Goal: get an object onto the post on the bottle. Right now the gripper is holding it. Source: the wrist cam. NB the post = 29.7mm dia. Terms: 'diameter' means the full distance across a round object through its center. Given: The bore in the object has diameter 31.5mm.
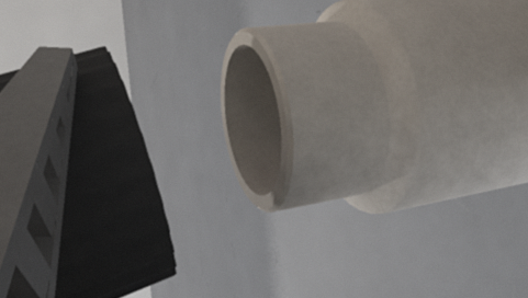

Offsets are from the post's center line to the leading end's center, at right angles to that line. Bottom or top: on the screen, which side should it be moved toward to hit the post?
top
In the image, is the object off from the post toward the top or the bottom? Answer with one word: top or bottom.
bottom
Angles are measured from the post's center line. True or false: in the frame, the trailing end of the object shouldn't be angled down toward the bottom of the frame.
True
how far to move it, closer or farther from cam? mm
closer, 5 mm
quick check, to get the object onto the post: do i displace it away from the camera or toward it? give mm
toward the camera, 5 mm
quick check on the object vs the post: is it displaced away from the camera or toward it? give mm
away from the camera, 5 mm
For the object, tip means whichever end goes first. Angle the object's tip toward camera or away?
away
